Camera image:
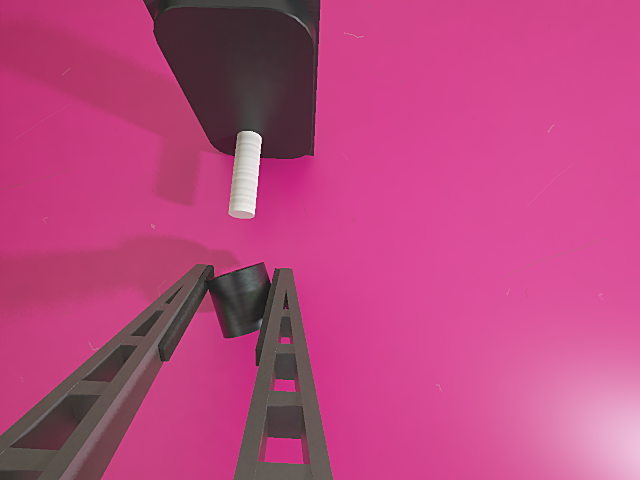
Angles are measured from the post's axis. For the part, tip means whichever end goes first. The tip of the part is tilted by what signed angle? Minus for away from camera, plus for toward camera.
+9°

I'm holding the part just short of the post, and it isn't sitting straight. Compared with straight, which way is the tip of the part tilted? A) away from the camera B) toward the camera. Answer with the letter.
B

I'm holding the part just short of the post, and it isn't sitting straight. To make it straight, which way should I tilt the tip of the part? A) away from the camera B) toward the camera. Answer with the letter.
A

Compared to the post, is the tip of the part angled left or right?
Left.
